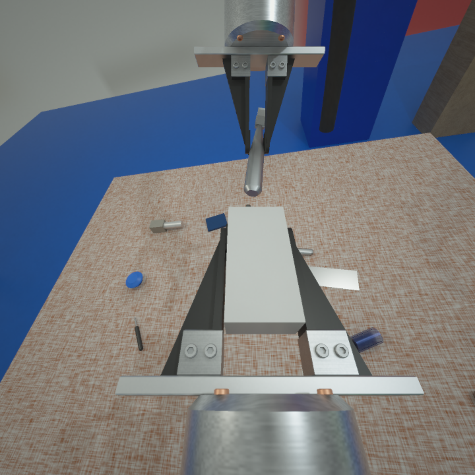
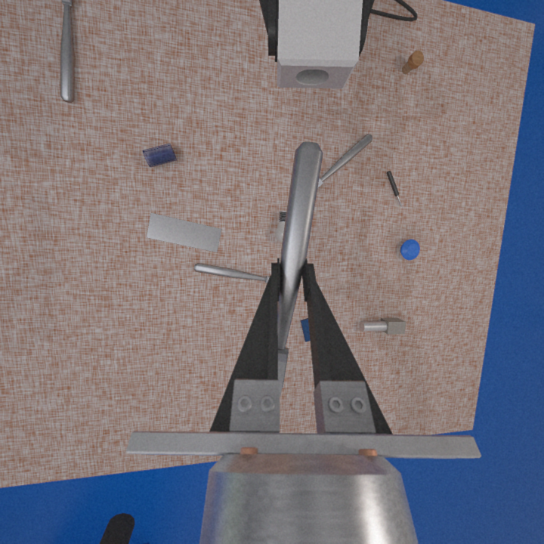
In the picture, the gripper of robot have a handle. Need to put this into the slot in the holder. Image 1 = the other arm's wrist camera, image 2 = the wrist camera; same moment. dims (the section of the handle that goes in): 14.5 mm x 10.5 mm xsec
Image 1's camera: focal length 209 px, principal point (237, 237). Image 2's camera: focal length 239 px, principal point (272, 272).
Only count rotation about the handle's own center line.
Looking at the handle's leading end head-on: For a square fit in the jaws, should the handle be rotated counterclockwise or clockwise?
Counterclockwise
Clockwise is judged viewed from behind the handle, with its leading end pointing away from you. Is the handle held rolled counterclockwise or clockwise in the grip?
Counterclockwise
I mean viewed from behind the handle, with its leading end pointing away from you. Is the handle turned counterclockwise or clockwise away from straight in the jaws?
Counterclockwise
